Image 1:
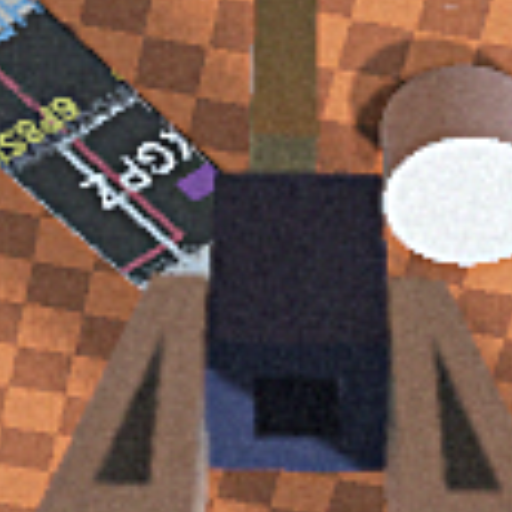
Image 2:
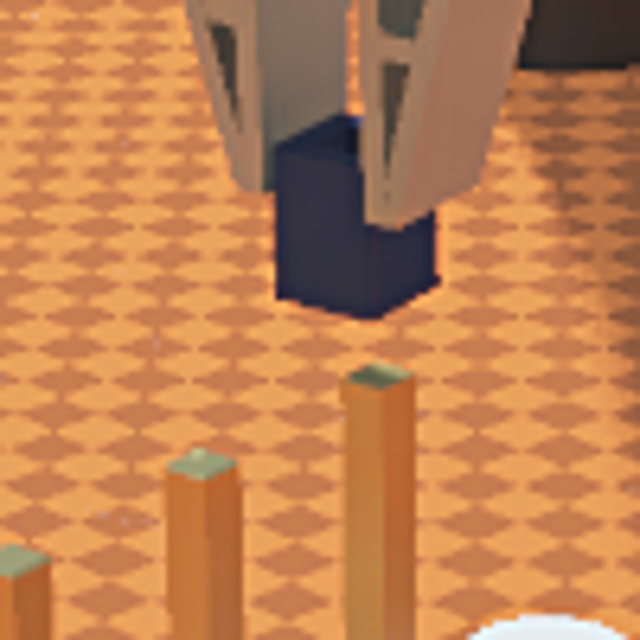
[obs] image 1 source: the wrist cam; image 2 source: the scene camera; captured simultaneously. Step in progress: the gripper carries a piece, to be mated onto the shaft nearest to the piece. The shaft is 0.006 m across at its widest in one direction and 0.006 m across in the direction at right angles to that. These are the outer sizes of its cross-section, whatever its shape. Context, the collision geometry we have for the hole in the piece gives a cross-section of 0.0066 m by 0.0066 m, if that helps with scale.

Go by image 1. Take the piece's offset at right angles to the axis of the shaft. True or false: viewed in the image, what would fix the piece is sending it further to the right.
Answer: False

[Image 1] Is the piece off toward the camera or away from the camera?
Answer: toward the camera

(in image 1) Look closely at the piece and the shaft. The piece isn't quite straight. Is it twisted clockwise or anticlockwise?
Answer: anticlockwise
